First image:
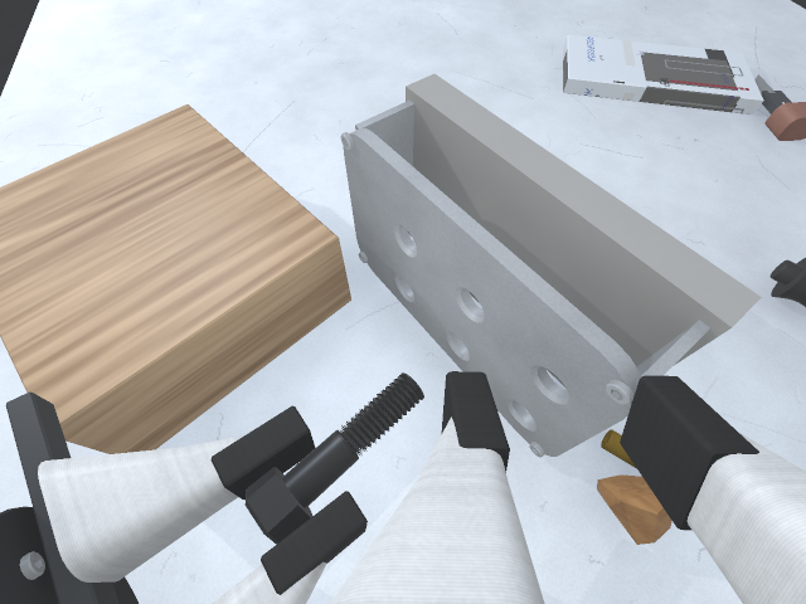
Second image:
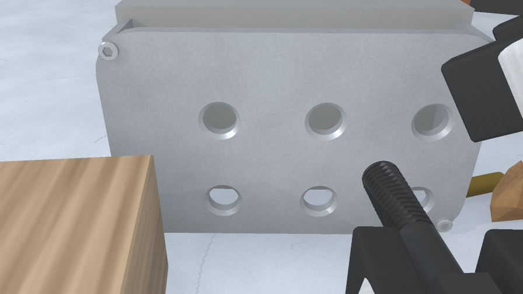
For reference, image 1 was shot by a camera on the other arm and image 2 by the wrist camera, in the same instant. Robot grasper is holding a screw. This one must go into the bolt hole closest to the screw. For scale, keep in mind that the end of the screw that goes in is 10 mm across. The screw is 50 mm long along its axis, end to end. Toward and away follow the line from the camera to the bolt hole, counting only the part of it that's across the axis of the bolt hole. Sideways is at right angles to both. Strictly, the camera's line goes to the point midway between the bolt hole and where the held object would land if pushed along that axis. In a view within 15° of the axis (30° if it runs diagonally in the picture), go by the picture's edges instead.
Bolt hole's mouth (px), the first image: [469, 305]
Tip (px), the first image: [413, 385]
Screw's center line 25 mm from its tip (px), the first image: [345, 446]
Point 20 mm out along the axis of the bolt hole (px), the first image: [421, 338]
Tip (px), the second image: [379, 175]
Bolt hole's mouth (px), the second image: [326, 122]
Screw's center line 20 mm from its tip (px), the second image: [408, 226]
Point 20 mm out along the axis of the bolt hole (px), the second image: [334, 154]
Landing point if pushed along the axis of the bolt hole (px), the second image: [358, 120]
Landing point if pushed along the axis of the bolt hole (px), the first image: [491, 326]

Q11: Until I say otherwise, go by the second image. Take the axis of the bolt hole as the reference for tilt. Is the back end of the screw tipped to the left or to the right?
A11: right

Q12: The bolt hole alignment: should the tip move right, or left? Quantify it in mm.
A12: 9.7 mm left

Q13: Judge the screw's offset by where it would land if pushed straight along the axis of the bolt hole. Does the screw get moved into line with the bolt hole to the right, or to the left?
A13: left
